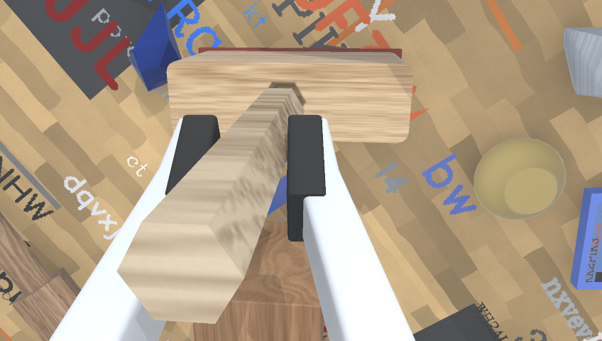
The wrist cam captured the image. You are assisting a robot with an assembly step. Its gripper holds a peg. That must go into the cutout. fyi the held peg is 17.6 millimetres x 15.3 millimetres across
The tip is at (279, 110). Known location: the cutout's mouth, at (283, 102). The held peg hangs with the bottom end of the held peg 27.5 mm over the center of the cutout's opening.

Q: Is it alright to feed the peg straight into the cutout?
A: No. Move the peg 2.2 mm to the left and 2.7 mm toward the bottom of the picture. Then slide it straight in.
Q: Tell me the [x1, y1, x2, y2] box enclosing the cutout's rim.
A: [262, 82, 303, 121]
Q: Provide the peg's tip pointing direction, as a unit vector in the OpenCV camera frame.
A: [0.09, -0.34, 0.94]
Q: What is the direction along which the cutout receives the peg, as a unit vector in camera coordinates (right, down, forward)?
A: [0.09, -0.34, 0.94]
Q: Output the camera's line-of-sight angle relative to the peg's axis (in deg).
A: 14°
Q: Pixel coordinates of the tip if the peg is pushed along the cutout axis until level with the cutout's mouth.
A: (288, 95)
